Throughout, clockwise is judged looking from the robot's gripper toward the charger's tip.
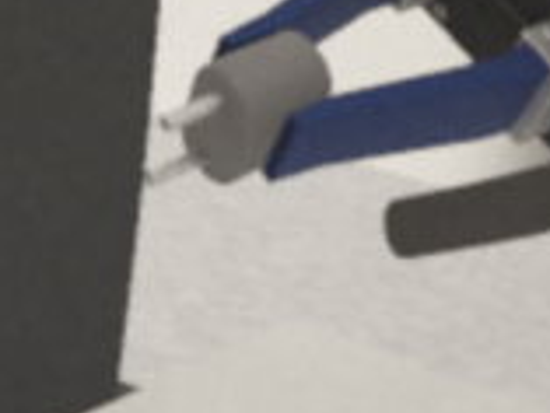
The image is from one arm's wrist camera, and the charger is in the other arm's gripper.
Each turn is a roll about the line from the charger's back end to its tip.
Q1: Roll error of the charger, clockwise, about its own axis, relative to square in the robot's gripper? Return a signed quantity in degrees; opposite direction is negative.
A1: 4.9
